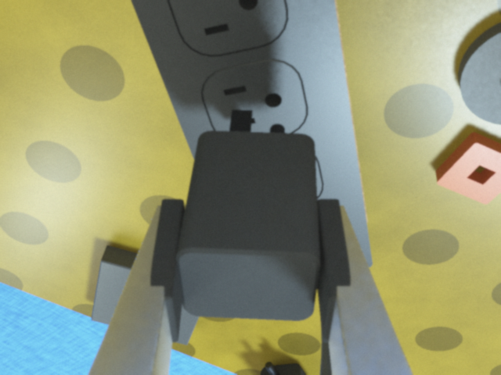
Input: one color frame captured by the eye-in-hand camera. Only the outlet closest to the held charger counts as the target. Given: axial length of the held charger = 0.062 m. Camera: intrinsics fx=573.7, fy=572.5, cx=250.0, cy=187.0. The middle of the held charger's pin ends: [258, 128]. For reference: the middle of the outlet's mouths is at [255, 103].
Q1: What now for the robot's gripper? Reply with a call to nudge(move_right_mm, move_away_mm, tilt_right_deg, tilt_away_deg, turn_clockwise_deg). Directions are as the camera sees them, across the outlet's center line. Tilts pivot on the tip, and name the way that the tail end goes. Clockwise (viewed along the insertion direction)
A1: nudge(-1.0, -3.6, 3, -1, -13)
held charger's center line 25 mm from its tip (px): [254, 182]
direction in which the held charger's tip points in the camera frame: [0.05, -0.70, 0.72]
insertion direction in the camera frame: [0.00, -0.68, 0.74]
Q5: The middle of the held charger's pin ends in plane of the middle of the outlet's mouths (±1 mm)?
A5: no
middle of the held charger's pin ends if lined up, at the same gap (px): [255, 118]
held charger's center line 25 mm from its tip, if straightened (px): [259, 181]
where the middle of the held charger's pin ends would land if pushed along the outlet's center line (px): [258, 113]
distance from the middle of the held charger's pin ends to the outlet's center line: 4 mm
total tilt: 3 degrees
